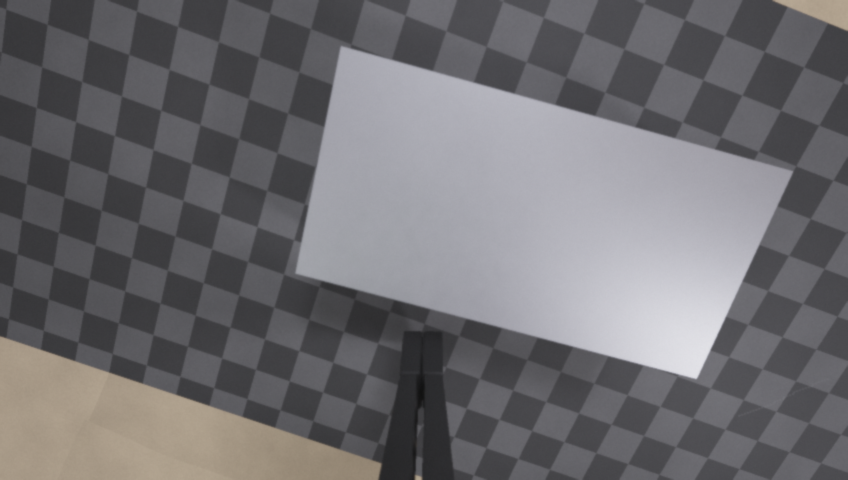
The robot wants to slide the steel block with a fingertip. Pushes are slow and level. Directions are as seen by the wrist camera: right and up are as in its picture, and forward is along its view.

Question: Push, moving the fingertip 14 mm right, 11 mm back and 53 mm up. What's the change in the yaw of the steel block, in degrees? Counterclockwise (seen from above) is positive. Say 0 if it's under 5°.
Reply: -28
